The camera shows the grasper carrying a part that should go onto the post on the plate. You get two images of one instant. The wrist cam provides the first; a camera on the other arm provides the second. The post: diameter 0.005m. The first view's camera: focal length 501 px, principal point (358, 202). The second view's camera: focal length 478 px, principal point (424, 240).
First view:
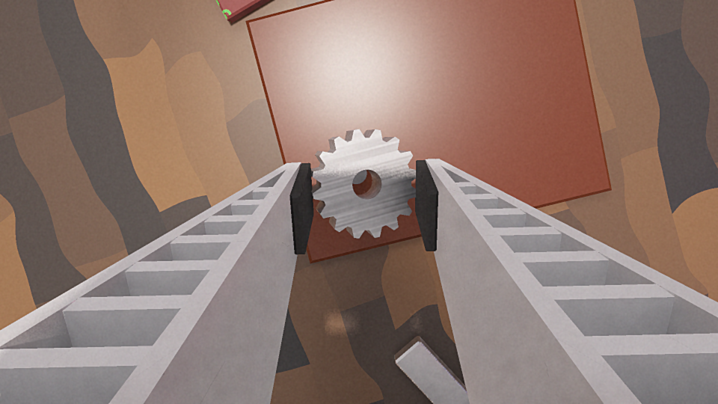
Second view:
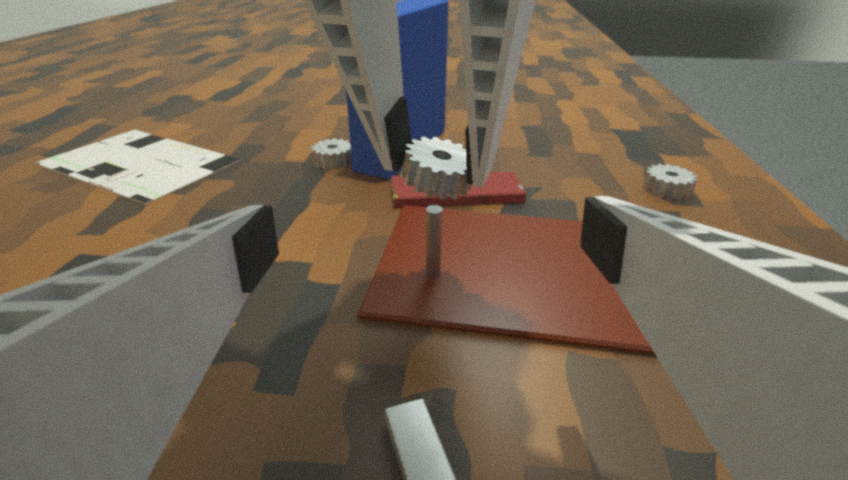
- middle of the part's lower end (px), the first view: (358, 180)
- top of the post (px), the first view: (355, 173)
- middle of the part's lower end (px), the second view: (436, 179)
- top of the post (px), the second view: (434, 209)
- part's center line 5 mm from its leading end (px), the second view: (439, 164)
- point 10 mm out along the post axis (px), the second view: (435, 180)
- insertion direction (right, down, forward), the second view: [-0.01, 0.84, 0.55]
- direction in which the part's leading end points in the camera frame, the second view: [-0.19, 0.77, 0.61]
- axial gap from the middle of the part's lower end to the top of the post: 10.8 mm
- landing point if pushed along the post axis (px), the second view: (435, 211)
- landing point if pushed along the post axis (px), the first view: (359, 177)
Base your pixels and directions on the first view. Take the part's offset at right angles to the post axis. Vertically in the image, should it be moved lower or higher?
Higher
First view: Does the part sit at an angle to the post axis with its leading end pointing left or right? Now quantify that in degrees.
left, 12 deg
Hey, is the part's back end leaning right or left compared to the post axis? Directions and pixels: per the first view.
right
